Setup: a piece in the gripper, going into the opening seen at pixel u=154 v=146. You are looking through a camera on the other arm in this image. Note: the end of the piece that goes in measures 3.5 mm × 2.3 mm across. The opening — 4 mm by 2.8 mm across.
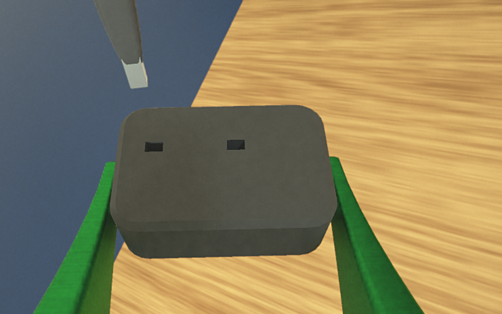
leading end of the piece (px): [139, 83]
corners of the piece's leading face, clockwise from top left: [130, 80], [147, 78], [147, 86], [130, 88]
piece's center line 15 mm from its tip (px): [121, 22]
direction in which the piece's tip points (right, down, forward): [0.03, 0.48, 0.88]
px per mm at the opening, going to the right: 4.5
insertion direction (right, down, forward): [0.00, 0.49, 0.87]
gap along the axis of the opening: 1.14 cm
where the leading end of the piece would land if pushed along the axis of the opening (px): [148, 120]
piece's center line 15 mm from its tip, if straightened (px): [123, 21]
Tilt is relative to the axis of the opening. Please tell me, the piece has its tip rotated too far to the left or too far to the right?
Too far to the right.
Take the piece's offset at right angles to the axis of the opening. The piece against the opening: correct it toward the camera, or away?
toward the camera
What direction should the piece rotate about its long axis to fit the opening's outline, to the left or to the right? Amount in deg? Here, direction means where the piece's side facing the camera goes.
left, 6 deg
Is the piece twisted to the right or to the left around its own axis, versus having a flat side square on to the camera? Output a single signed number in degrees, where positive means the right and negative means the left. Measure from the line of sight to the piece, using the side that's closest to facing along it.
-10
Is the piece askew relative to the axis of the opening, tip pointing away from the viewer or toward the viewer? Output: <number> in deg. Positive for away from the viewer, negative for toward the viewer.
1
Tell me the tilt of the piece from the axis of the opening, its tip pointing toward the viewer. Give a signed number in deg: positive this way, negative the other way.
-1
